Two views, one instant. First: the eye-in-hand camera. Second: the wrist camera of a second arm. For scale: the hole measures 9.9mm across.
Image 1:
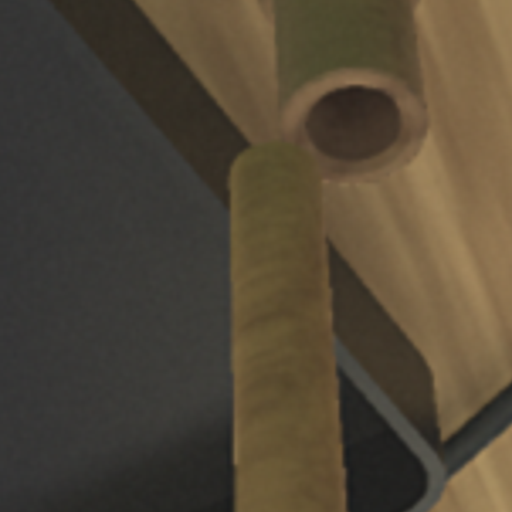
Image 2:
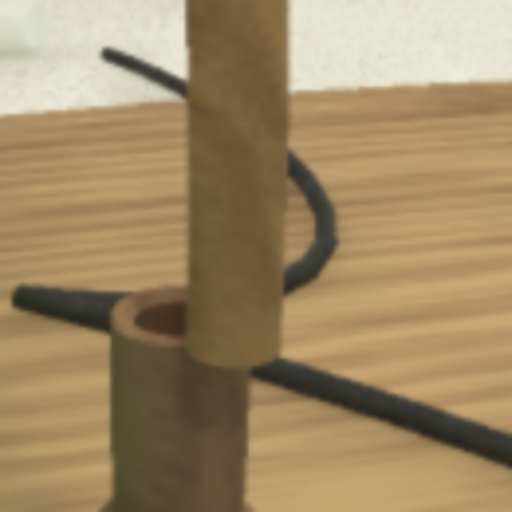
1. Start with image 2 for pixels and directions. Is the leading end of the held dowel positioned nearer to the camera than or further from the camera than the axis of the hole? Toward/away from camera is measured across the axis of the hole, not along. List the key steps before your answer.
Image 2: leading end at (233, 346), hole at (180, 312)
Image 1: leading end at (275, 177), hole at (354, 129)
Let g be the gap along the axis, d the offset away from image 2's camera, and s the offset to the right in image 2
s ≈ 5.5 mm
In image 2 it looks -3.4 mm out along the axis: 0.91 g + 0.41 d - 0.01 s = -3.4
In image 1 it looks -8.7 mm across the axis (right is positive): 1.0 d - 0.06 s = -8.7
Solving: g = 0.1 mm, d = -8.4 mm
=> Nearer
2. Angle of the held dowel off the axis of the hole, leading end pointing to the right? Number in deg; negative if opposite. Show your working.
Leading end at (233, 346)
30 mm back along its center line: (238, 52)
If it were straight, that would be at (238, 52)
The difference has a component of 0.0 px to the right
At about 10.88 px/mm, that's 0.0 / 10.88 = 0.0 mm
Its tail end leans asin(0.0 / 30) = 0° that way
=> 0
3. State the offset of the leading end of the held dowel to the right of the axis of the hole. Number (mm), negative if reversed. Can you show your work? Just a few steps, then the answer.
Leading end at (233, 346), hole at (180, 312)
Gap along the axis ≈ 0.2 mm
Pushed straight in, it lands at (233, 348)
Its miss has a component of 53.4 px to the right
Scale that way ≈ 9.7 px/mm
Offset = 53.4 / 9.7 = 5.5 mm
=> 5.5
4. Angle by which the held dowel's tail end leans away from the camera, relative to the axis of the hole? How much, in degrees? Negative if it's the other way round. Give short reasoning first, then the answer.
Leading end at (233, 346)
30 mm back along its center line: (238, 52)
If it were straight, that would be at (238, 52)
The difference has a component of 0.0 px further from the camera
At about 2.56 px/mm, that's 0.0 / 2.56 = 0.0 mm
Its tail end leans asin(0.0 / 30) = 0° that way
=> 0
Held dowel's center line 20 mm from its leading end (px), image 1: (281, 311)
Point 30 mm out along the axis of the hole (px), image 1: (375, 338)
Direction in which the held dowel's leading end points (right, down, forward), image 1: [-0.03, -0.70, 0.72]
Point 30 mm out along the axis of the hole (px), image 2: (179, 33)
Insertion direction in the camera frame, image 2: [0.07, 0.88, 0.47]
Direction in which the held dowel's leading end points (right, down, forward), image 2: [0.07, 0.88, 0.47]
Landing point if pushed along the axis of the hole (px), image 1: (275, 176)
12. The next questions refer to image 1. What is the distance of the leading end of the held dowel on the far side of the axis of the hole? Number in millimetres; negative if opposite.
5.3
